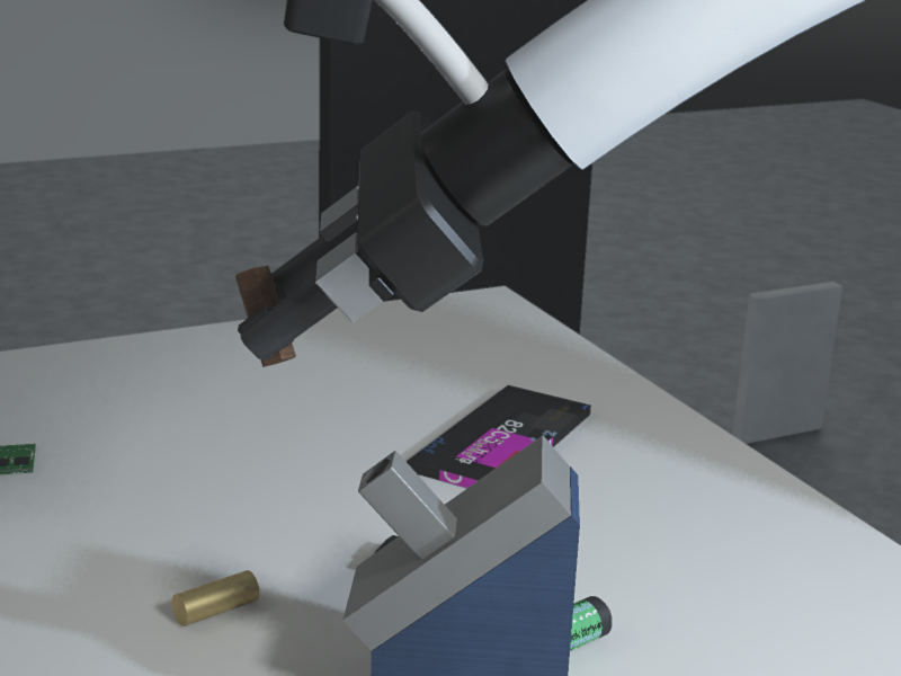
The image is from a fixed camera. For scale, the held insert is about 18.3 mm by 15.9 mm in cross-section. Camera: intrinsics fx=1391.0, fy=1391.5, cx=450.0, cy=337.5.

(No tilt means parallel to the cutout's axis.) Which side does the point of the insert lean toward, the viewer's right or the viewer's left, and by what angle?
The viewer's left, 25.2°

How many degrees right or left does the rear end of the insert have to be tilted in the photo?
25.2° left.

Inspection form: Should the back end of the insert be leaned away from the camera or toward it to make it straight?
The back end should be leaned 14.4° toward the camera.

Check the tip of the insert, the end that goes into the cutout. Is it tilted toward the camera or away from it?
Toward the camera
